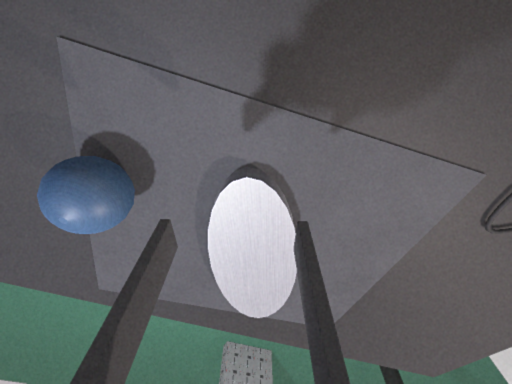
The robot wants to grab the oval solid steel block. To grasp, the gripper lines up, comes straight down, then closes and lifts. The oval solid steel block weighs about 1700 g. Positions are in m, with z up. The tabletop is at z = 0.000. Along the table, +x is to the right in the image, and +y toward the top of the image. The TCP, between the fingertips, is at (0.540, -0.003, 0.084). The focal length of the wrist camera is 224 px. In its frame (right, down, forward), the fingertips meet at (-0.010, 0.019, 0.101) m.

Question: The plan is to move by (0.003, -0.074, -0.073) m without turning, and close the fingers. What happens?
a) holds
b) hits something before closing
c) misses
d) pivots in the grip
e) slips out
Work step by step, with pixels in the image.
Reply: Open fingertips: (220, 233) and (279, 234)
Their height above the table: 0.011 m
Way in: a finger hits the oval solid steel block at (280, 245).
Answer: b
